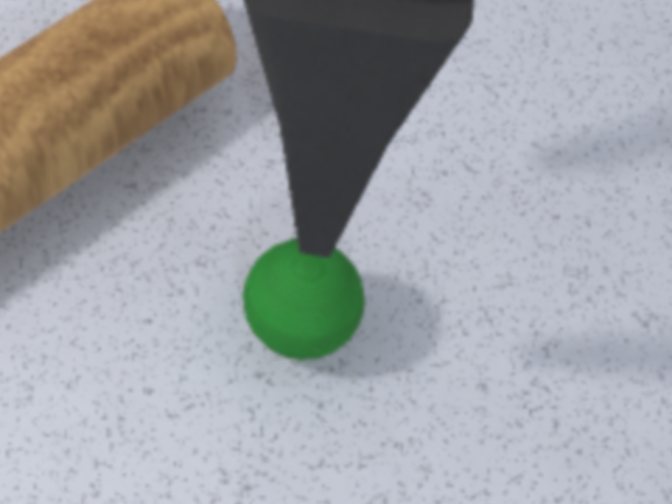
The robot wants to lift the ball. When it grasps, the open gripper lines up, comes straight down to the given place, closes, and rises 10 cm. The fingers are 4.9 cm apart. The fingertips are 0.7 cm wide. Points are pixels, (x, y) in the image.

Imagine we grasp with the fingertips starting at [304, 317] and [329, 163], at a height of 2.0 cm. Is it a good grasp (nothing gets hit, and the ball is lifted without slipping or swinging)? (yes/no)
no
